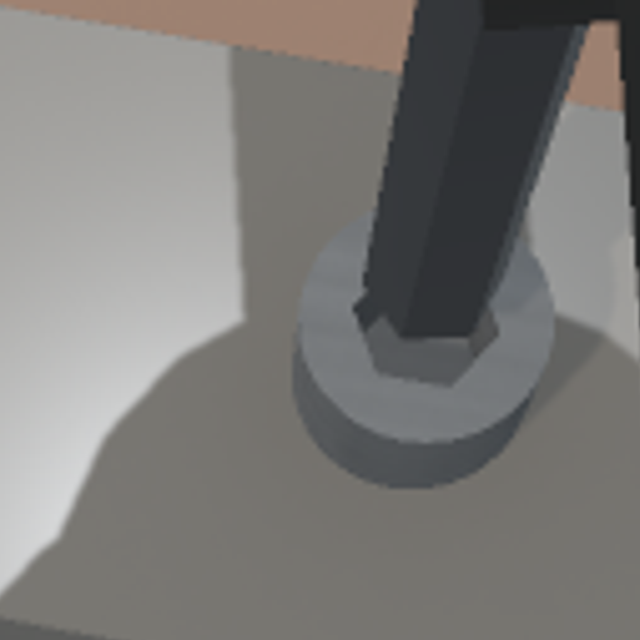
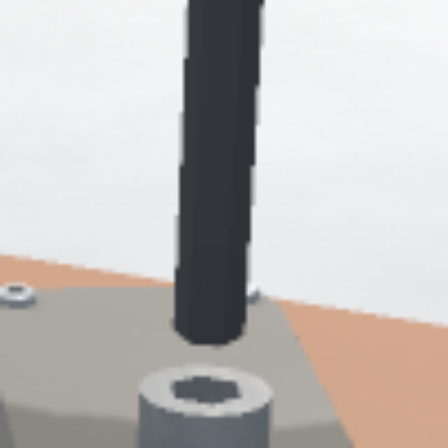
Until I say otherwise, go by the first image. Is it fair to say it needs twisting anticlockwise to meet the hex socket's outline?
No
